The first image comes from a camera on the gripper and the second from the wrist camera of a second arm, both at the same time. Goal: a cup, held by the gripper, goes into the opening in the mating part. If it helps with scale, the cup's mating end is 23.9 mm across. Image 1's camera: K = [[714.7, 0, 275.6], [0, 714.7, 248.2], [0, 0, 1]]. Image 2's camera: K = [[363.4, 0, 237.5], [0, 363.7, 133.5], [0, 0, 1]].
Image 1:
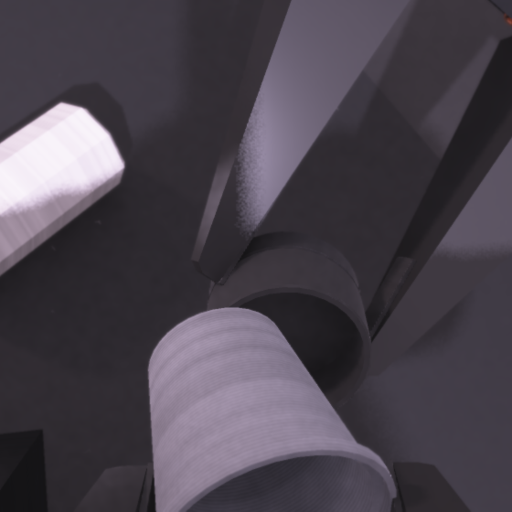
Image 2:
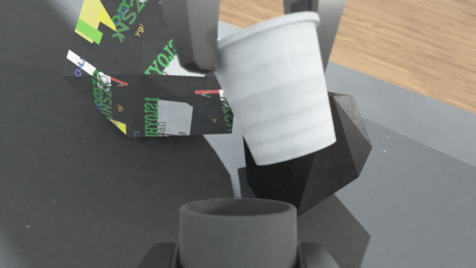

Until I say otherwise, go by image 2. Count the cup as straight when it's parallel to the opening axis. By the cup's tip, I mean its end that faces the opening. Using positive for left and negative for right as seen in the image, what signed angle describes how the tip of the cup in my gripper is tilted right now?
-18°
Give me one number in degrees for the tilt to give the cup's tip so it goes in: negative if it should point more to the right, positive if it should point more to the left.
+18°
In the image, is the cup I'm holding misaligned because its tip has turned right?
Yes
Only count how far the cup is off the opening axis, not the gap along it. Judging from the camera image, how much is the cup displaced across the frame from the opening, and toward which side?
17 mm toward the right
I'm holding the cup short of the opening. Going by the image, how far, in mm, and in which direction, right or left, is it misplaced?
17 mm, right
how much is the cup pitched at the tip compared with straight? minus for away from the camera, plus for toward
-5°
